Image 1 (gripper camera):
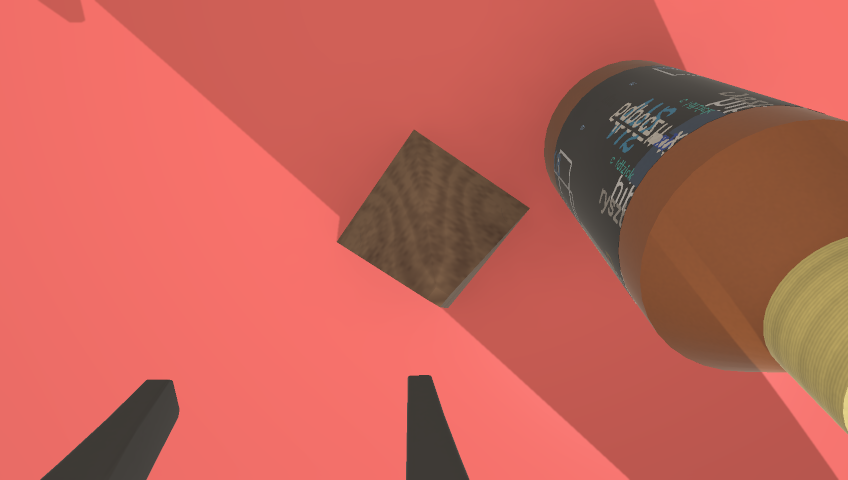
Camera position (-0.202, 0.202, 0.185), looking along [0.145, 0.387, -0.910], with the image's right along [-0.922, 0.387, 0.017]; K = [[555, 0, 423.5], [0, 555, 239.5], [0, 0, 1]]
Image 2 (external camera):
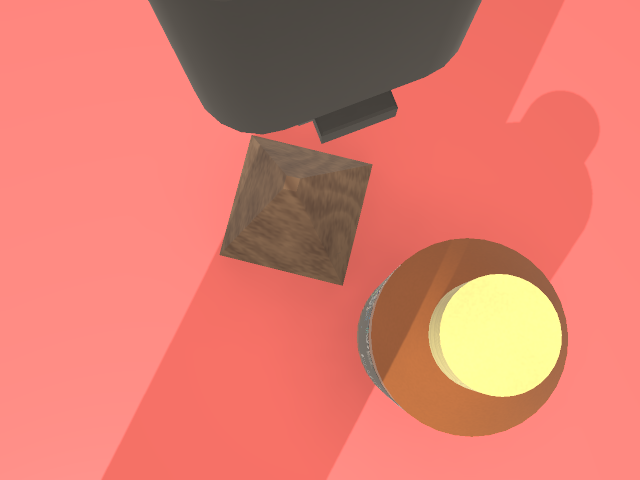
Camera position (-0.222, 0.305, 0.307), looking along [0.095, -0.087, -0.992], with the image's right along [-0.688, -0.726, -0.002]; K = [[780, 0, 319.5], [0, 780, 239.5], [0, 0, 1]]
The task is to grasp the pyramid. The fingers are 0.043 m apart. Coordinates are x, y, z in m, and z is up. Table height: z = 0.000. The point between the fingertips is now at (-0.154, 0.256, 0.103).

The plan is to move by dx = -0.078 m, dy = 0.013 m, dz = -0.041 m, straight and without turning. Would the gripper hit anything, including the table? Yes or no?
Yes

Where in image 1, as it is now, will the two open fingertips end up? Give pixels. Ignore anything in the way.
(547, 220) and (723, 217)
